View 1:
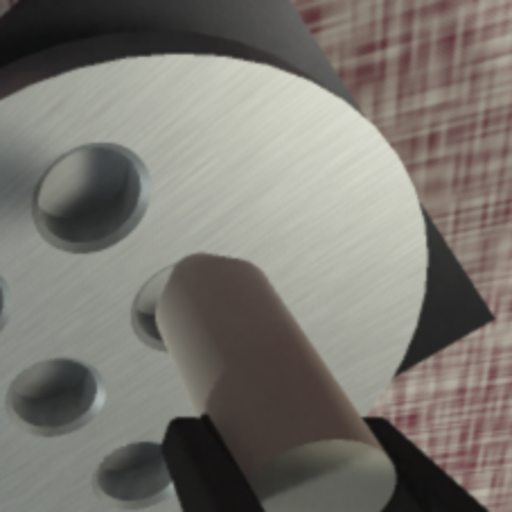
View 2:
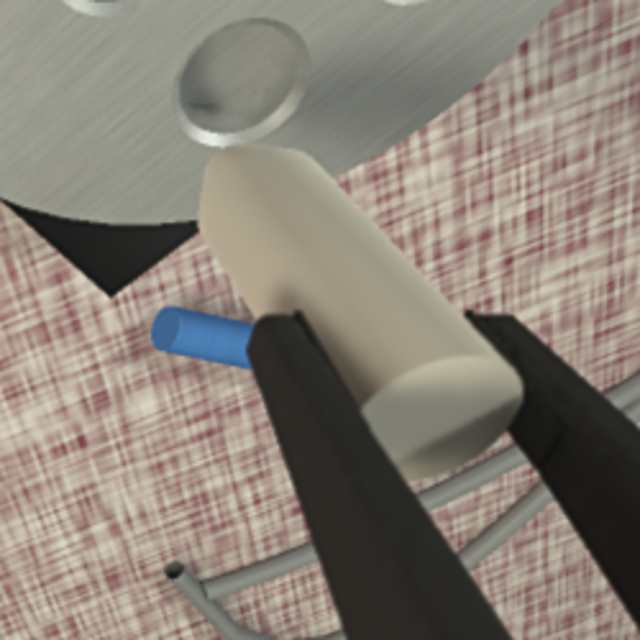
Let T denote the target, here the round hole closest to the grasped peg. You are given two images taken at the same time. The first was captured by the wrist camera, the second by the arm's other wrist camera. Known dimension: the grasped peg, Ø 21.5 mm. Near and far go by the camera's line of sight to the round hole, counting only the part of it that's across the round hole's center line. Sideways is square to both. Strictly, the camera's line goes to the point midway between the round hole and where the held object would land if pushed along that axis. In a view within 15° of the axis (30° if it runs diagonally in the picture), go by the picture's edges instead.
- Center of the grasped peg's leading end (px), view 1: [195, 274]
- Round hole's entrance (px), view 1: [90, 200]
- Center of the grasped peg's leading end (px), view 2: [232, 169]
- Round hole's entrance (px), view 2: [240, 84]
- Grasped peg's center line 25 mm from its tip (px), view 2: [292, 244]
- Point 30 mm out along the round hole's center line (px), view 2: [297, 153]
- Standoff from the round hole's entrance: 36 mm
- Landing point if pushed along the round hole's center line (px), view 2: [173, 84]
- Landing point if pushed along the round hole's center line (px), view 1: [149, 202]
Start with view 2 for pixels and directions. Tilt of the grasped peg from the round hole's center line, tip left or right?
Left
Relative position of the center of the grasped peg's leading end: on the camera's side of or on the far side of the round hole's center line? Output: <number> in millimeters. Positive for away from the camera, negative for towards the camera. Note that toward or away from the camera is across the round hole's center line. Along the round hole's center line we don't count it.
-10
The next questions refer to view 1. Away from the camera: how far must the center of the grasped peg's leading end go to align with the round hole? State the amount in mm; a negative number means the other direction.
-9
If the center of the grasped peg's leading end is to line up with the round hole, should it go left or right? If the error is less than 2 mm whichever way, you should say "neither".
Left
